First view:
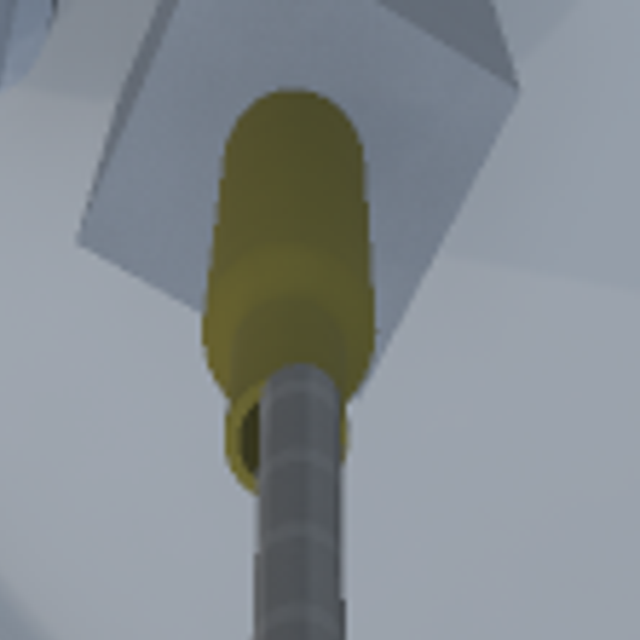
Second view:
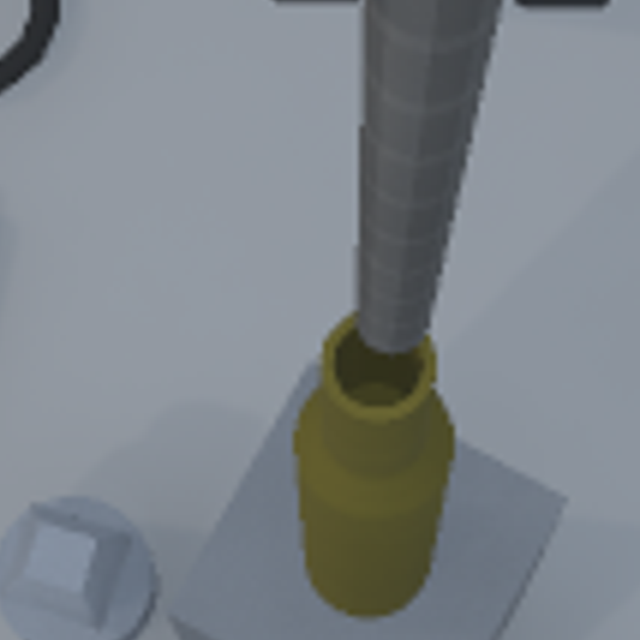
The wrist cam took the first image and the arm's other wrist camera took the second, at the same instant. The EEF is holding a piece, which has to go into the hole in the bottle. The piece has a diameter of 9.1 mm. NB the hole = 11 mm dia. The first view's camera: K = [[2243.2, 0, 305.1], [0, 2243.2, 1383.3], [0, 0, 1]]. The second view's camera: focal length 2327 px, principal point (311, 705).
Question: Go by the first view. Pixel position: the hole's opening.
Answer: (286, 442)
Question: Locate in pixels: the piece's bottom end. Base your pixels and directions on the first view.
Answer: (300, 404)
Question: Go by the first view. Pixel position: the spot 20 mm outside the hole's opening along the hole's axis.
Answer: (284, 505)
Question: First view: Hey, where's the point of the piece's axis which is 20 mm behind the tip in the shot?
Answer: (299, 489)
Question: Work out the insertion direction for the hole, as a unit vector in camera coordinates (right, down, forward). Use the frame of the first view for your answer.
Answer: [0.00, -0.66, 0.75]
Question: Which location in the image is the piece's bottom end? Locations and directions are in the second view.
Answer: (393, 316)
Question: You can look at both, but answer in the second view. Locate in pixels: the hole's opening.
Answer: (378, 364)
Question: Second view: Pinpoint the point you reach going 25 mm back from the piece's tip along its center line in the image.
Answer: (397, 279)
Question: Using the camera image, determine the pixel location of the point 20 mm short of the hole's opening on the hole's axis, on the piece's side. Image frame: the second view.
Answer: (380, 316)
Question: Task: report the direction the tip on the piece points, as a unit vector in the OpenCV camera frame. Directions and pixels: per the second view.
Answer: [0.02, 0.00, 1.00]
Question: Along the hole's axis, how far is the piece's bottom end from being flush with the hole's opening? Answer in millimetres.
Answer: 3 mm
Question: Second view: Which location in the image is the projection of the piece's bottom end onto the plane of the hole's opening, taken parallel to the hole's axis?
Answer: (392, 323)
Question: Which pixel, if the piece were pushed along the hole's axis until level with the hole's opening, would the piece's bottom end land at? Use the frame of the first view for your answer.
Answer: (300, 396)
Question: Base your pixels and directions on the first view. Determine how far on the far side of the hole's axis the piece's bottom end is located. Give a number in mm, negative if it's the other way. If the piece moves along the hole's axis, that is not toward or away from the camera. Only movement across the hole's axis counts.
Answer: -5
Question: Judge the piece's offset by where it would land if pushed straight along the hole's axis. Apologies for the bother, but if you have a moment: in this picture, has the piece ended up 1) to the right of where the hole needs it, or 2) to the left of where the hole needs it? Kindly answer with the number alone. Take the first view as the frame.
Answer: 1
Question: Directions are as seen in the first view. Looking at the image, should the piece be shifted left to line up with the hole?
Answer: Yes
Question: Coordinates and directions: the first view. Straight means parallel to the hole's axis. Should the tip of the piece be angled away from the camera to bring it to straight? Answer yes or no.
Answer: yes
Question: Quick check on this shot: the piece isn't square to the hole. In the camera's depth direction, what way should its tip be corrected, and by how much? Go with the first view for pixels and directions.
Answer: Away from the camera, 7°
